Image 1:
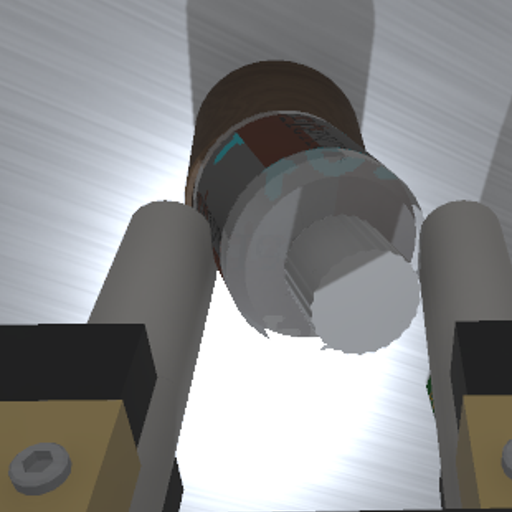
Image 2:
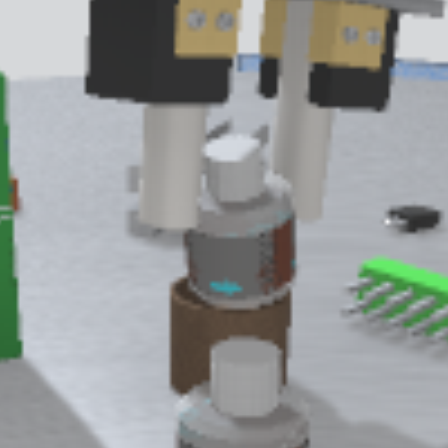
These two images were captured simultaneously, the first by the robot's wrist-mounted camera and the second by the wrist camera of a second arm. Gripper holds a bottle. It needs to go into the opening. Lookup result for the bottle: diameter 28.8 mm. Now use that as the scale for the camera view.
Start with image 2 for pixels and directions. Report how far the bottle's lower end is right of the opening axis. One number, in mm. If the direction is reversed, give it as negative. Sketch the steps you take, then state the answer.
Leading end at (243, 282), opening at (230, 289)
Gap along the axis ≈ 3.5 mm
Pushed straight in, it lands at (242, 293)
Its miss has a component of 12.1 px right
Scale that way ≈ 3.7 px/mm
Offset = 12.1 / 3.7 = 3.3 mm
Answer: 3.3
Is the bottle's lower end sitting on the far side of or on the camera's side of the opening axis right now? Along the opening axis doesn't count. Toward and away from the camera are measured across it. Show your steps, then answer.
Image 2: leading end at (243, 282), opening at (230, 289)
Image 1: leading end at (279, 194), opening at (282, 208)
Let g be the gap along the axis, d the offset away from image 2's camera, and s the offset to the right in image 2
s ≈ 3.3 mm
In image 2 it looks 2.1 mm out along the axis: 0.94 g + 0.35 d = 2.1
In image 1 it looks -0.4 mm across the axis (right is positive): -0.63 d - 0.77 s = -0.4
Solving: g = 3.5 mm, d = -3.4 mm
Answer: camera's side
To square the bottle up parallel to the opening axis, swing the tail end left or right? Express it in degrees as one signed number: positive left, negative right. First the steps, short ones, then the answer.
Leading end at (243, 282)
30 mm back along its center line: (235, 187)
If it were straight, that would be at (248, 177)
The difference has a component of 12.2 px left
At about 3.97 px/mm, that's 12.2 / 3.97 = 3.1 mm
Its tail end leans asin(3.1 / 30) = 6° that way, so its leading end points right
Answer: -6
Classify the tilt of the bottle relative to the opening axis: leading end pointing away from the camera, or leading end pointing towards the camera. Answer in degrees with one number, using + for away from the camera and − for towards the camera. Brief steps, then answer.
If it were straight, the bottle would be seen about 70° from end-on
It's seen about 55° from end-on
Its tail end leans 70 - 55 = 15° towards the camera, so its leading end points away from the camera
Answer: 15
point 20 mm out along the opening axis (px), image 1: (286, 271)
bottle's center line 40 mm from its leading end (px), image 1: (362, 297)
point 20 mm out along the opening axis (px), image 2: (233, 221)
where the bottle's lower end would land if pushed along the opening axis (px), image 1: (278, 184)
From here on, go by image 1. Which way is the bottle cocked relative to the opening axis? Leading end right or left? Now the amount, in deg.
left, 14°
